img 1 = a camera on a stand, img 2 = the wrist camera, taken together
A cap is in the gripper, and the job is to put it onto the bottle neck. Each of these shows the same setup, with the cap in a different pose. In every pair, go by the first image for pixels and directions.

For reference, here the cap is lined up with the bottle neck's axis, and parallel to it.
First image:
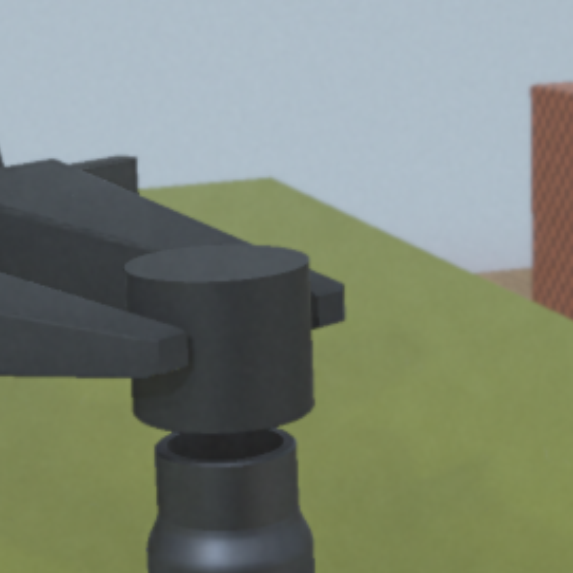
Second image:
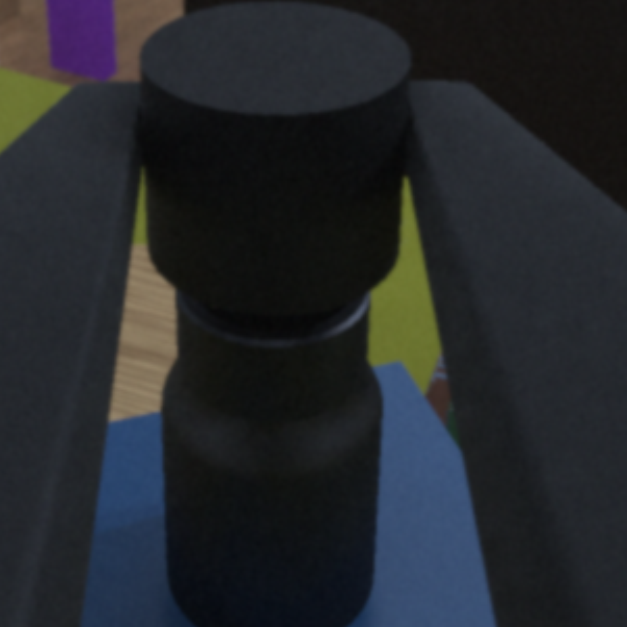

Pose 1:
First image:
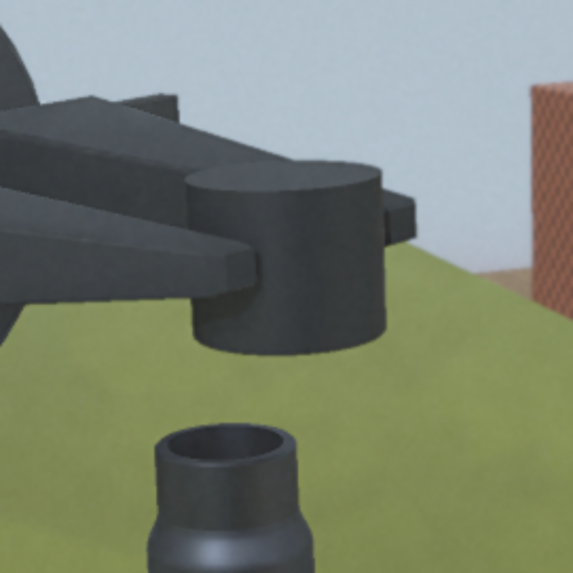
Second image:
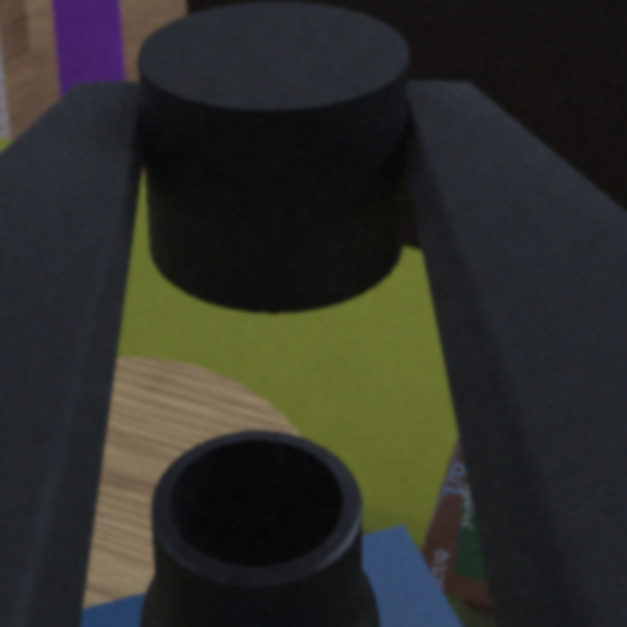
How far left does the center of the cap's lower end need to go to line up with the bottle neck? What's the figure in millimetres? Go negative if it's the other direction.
9

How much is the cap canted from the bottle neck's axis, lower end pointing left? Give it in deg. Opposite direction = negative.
0

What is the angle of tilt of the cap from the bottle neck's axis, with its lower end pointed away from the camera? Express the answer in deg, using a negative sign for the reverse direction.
0

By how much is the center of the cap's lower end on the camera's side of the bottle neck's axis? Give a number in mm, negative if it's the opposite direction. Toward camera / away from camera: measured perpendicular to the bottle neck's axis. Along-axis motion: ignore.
12

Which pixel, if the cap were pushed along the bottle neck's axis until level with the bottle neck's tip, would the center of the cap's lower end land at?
(294, 467)

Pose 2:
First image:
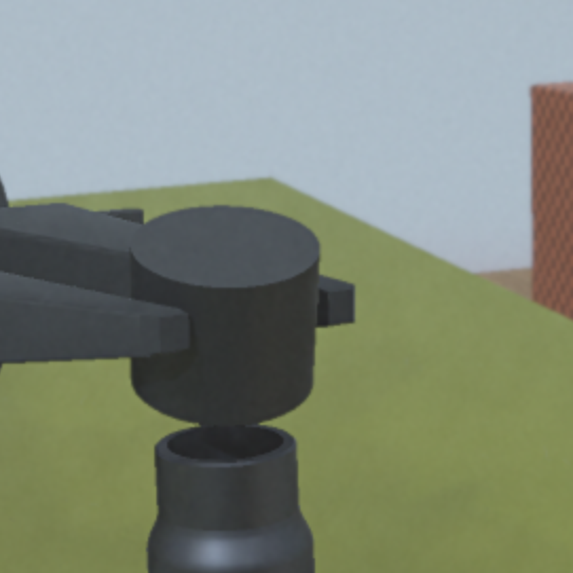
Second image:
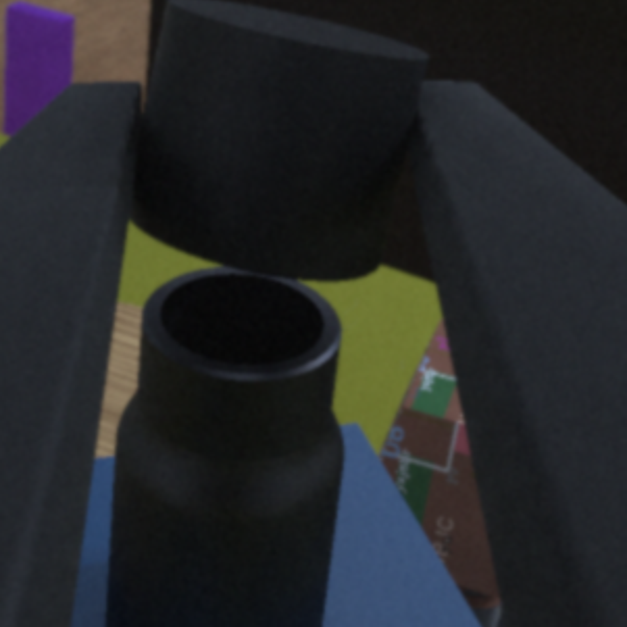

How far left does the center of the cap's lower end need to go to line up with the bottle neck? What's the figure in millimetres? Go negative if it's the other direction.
0

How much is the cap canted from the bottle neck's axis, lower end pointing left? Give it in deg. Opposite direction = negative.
4

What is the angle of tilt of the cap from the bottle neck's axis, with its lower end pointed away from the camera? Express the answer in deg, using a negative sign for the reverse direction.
15

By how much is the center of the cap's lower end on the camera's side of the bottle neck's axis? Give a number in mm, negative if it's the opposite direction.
0

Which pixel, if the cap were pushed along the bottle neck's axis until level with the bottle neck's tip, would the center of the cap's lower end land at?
(224, 443)

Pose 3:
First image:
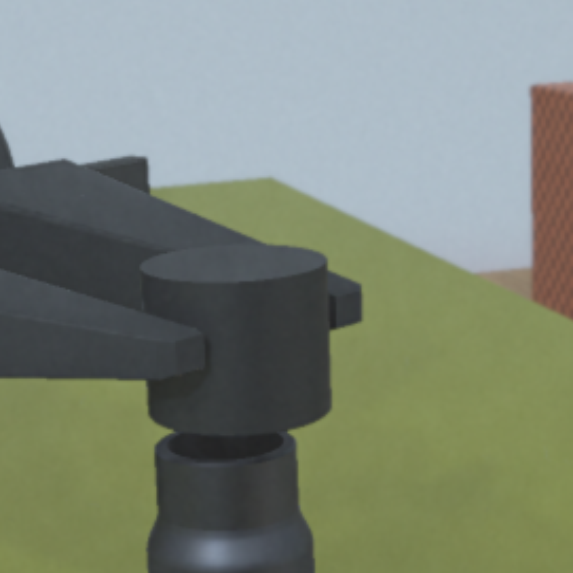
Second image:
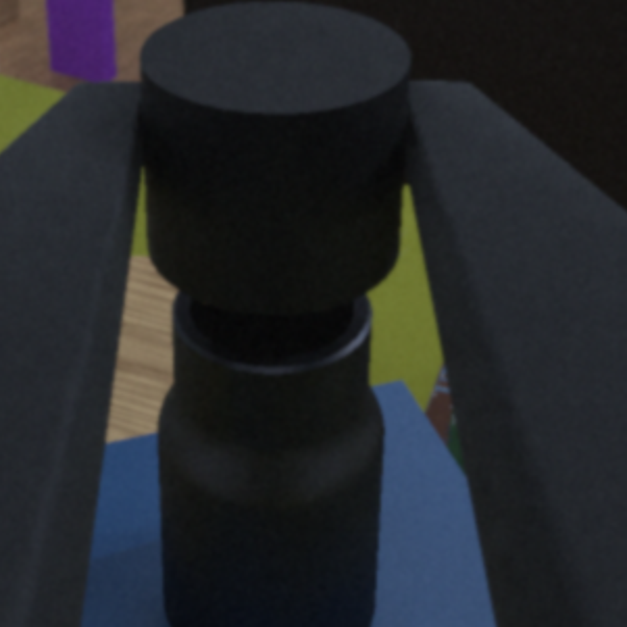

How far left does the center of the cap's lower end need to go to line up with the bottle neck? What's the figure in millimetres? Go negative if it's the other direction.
2

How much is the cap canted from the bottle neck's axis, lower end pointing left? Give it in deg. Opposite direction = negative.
0

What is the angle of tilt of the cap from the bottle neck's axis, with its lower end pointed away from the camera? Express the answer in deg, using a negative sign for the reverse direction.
0

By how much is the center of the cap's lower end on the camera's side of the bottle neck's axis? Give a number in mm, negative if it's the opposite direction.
2

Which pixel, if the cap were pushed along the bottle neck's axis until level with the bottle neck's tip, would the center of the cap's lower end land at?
(241, 447)

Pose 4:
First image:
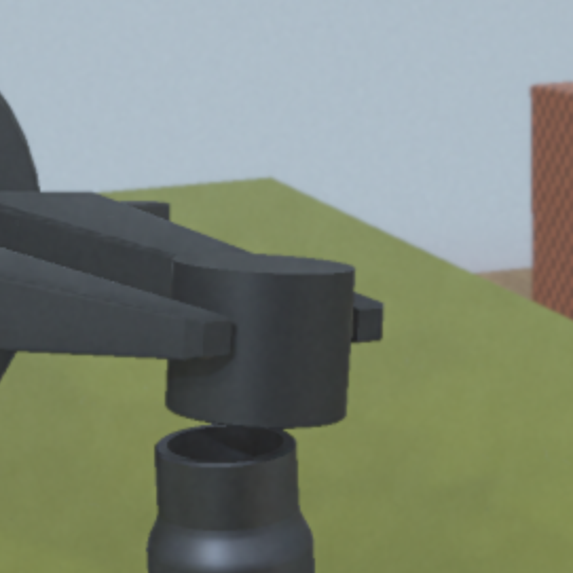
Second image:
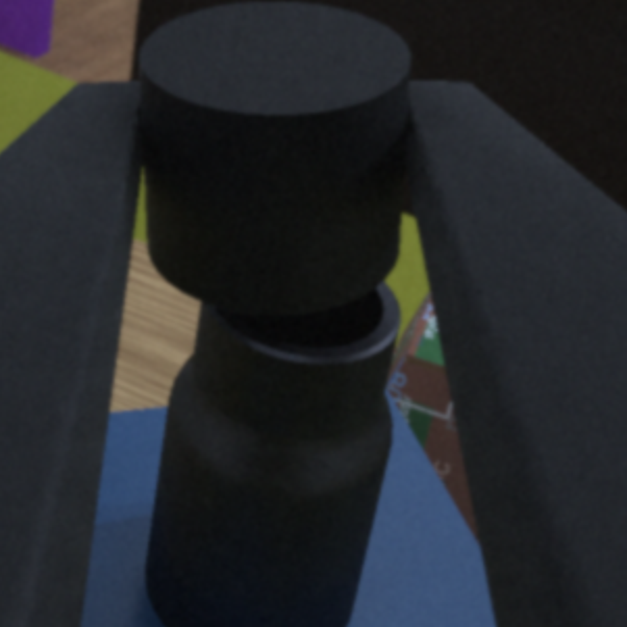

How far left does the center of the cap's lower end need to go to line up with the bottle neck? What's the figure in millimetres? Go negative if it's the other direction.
4

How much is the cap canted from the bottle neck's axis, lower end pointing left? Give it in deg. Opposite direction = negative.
6

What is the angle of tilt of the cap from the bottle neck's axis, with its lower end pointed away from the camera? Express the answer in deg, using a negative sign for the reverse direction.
-5

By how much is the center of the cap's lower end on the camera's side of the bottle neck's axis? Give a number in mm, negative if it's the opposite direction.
-1

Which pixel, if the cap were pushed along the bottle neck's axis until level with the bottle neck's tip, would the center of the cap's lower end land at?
(256, 439)

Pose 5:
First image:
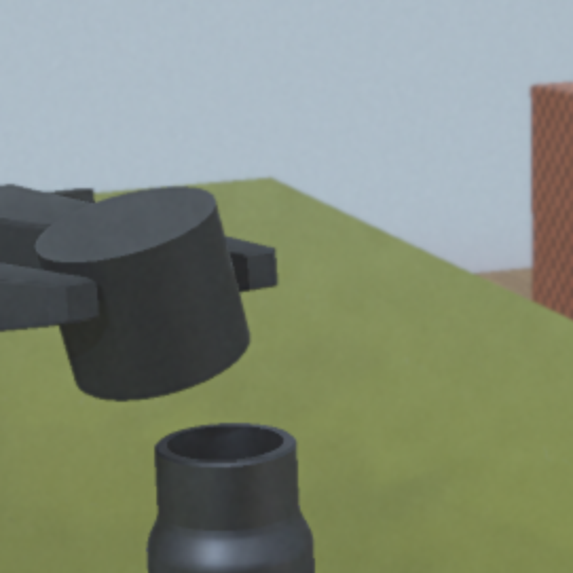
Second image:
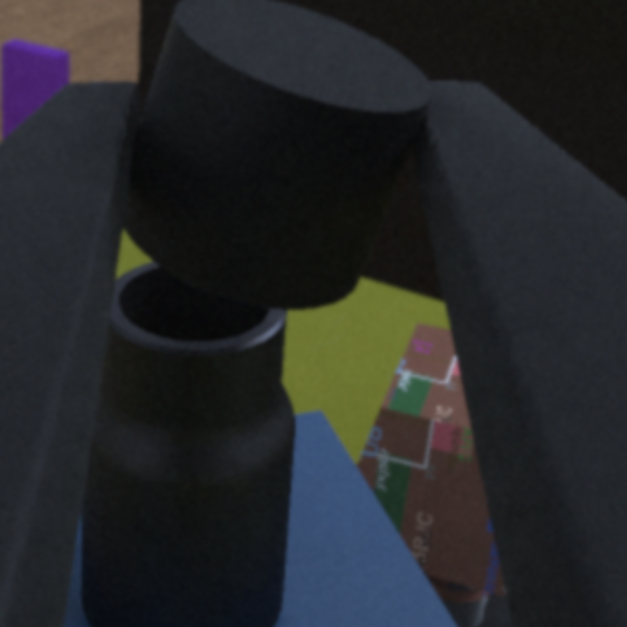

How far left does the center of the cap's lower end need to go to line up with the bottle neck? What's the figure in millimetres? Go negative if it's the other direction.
-8

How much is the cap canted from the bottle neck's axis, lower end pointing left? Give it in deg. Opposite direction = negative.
-11

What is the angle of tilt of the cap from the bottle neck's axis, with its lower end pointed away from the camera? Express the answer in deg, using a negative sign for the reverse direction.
9

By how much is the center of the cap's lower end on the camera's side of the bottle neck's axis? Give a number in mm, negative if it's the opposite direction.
-3

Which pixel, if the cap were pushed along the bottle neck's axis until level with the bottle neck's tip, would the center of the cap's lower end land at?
(167, 439)
